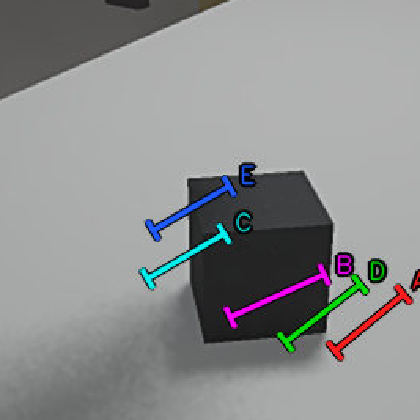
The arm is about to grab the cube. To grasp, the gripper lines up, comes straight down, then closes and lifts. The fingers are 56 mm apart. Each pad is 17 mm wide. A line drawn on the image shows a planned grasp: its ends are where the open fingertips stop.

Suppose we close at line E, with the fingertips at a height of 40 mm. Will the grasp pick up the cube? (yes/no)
no
